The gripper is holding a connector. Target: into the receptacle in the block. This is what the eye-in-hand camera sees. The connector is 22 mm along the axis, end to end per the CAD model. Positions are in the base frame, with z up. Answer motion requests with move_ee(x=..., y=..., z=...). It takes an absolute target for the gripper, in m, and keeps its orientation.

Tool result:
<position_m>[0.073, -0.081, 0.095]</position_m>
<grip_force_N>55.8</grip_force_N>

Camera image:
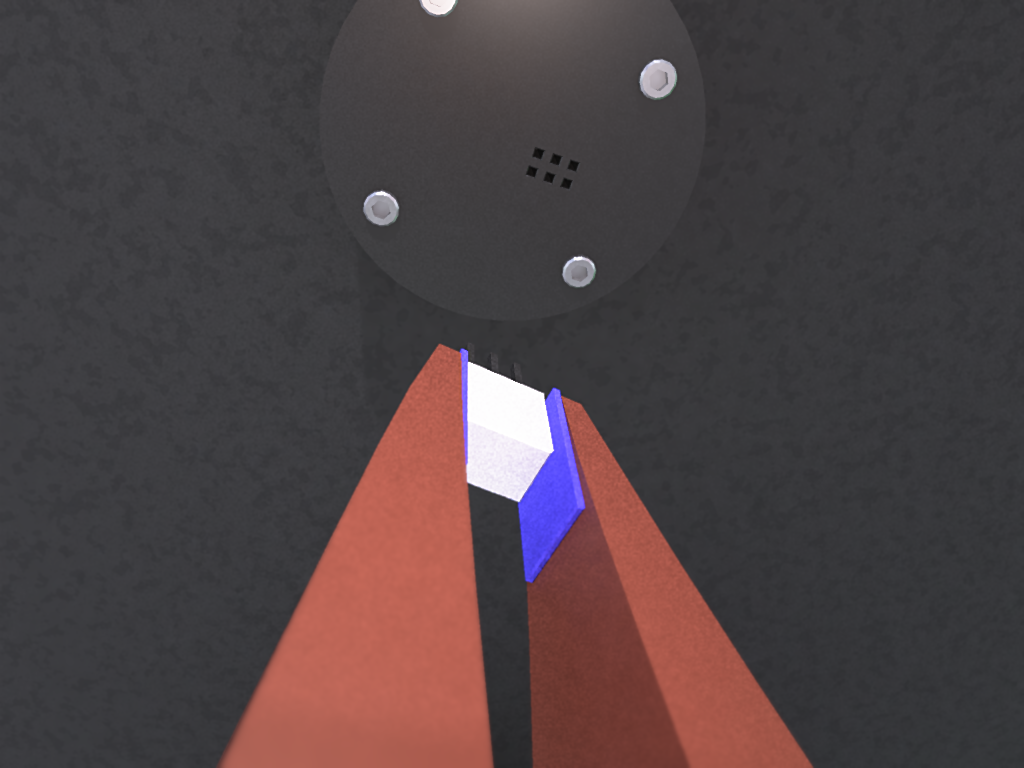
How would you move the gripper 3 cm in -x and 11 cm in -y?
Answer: move_ee(x=0.043, y=-0.191, z=0.095)
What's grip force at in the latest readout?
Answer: 55.8 N
